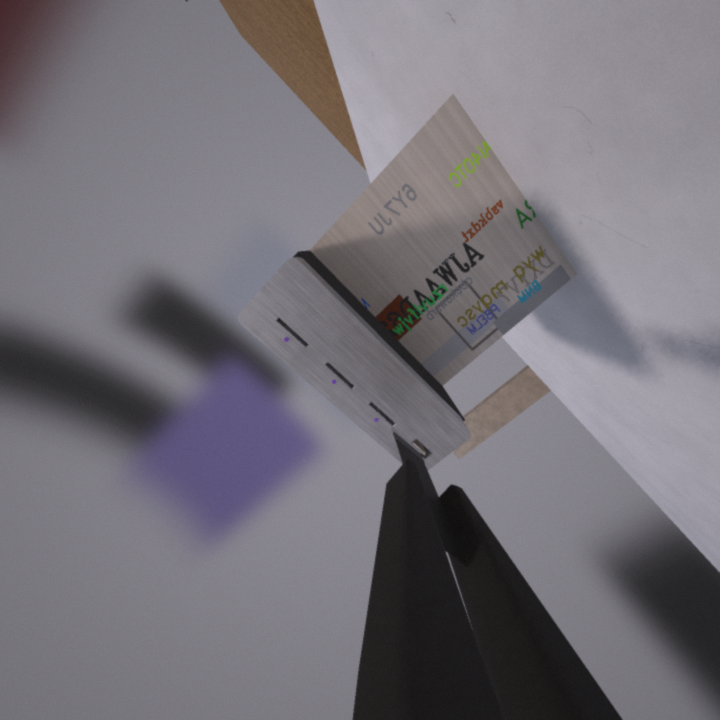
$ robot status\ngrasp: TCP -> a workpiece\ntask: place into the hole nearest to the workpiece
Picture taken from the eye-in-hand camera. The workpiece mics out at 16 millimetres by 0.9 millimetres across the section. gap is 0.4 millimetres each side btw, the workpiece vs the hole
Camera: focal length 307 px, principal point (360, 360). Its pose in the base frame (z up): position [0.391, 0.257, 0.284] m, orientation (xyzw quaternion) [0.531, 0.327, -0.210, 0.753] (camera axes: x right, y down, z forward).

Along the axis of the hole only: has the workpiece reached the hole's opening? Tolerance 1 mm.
No
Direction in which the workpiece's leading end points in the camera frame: [-0.05, -0.27, 0.96]

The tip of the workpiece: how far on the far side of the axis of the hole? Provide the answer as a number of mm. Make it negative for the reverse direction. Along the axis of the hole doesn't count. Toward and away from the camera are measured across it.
3

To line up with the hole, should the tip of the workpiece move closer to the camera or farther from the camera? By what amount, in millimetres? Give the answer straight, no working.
3 mm closer

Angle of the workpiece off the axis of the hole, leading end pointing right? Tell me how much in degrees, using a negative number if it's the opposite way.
-2

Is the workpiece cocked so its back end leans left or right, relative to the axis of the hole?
Right

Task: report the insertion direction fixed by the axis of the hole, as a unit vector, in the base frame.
[0.00, -1.00, 0.00]

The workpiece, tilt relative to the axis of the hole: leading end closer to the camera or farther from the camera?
Farther

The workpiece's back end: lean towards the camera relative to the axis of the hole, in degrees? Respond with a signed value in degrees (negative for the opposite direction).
4
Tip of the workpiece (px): (405, 438)

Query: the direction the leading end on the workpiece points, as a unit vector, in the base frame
[0.04, -1.00, 0.07]
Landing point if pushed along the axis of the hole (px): (399, 417)
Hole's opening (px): (382, 414)

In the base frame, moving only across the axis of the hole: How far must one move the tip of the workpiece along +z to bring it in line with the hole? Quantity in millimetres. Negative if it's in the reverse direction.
5
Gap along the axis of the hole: 18 mm
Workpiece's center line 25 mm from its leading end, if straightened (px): (417, 480)
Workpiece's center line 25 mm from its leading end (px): (419, 476)

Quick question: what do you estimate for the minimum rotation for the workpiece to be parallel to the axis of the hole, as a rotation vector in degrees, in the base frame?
[4, 0, -2]

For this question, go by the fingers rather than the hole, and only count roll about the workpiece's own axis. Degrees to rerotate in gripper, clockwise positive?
-10°

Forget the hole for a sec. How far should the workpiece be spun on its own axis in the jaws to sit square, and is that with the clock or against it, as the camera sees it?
10 degrees against the clock

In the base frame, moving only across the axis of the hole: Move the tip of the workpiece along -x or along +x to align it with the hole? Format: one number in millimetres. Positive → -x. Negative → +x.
7
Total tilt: 5°
